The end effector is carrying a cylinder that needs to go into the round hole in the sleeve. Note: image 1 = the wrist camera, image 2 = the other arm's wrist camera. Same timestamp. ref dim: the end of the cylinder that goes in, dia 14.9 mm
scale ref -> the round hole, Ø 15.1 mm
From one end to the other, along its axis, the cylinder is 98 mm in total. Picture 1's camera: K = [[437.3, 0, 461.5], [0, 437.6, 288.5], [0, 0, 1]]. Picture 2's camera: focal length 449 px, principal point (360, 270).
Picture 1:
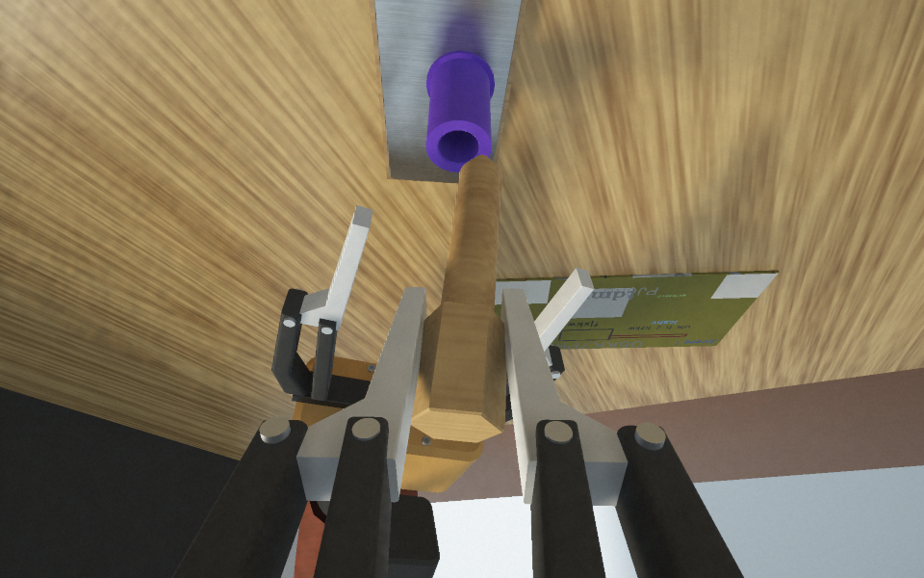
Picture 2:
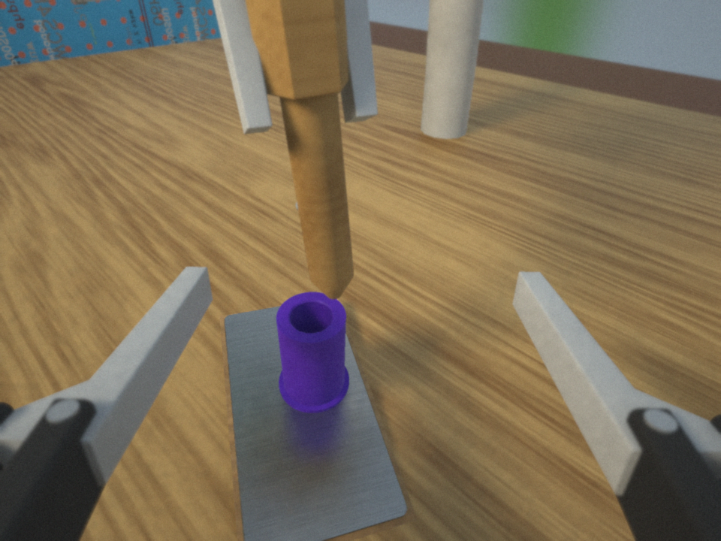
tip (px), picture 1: (482, 160)
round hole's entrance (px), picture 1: (458, 148)
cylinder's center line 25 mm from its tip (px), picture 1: (477, 208)
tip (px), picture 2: (334, 294)
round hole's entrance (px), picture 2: (311, 315)
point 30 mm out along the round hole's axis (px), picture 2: (308, 248)
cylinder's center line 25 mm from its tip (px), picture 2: (326, 234)
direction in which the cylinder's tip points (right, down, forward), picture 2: [0.06, 0.79, 0.61]
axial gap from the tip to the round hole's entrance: 7.0 mm
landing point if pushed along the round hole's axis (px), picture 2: (334, 309)
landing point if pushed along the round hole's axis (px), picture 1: (482, 146)
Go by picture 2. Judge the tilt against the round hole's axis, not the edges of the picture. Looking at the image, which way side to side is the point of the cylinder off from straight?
Right
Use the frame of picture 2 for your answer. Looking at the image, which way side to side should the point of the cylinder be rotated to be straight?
Left
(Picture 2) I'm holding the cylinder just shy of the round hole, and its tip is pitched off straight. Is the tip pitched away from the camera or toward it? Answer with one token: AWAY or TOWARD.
TOWARD
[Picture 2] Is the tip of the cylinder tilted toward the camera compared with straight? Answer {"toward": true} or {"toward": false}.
{"toward": true}
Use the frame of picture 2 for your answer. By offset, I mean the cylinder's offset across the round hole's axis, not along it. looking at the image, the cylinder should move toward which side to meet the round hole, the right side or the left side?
the left side
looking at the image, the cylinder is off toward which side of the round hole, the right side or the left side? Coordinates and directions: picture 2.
the right side
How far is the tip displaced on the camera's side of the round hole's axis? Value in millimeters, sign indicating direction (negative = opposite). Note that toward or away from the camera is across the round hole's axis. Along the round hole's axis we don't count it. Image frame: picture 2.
-3.0
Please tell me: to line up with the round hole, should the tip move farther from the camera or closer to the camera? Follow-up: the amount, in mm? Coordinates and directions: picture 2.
3.0 mm closer
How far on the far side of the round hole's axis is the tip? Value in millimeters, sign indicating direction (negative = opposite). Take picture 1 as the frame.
-0.6
